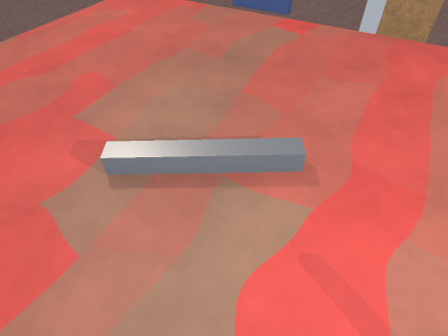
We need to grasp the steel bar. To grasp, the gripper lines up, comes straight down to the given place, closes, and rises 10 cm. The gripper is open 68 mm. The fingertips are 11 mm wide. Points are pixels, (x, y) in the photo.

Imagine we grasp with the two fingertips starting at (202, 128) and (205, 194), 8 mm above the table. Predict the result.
It's held firmly, and lifts cleanly.
